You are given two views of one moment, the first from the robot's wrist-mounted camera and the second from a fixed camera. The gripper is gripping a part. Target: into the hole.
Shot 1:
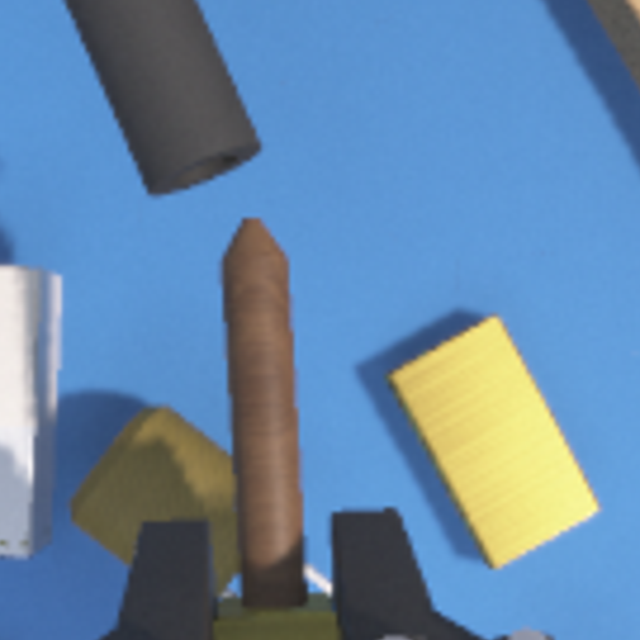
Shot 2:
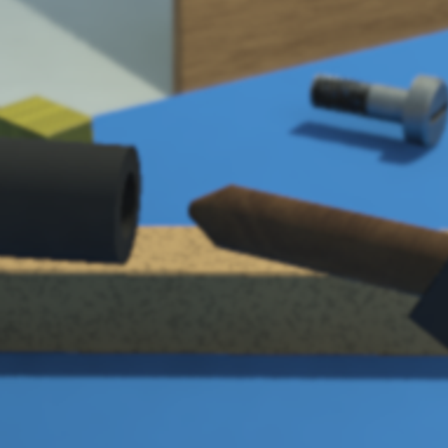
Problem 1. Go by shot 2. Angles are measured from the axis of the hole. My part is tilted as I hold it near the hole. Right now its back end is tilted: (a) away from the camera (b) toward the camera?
b

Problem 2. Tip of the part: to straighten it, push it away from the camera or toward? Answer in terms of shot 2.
Toward

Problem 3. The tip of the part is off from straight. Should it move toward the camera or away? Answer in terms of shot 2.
toward

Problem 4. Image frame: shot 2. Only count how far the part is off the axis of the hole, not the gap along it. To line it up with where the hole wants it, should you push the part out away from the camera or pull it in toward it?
Pull in

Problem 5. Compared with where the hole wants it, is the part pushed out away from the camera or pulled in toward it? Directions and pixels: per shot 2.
Pushed out

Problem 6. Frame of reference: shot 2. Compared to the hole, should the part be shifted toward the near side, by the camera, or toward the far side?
Toward the near side, 3.4 mm.

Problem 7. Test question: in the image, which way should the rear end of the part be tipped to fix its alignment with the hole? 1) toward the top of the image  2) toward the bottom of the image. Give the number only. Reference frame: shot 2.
1

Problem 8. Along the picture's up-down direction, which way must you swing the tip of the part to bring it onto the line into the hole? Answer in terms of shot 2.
Downward
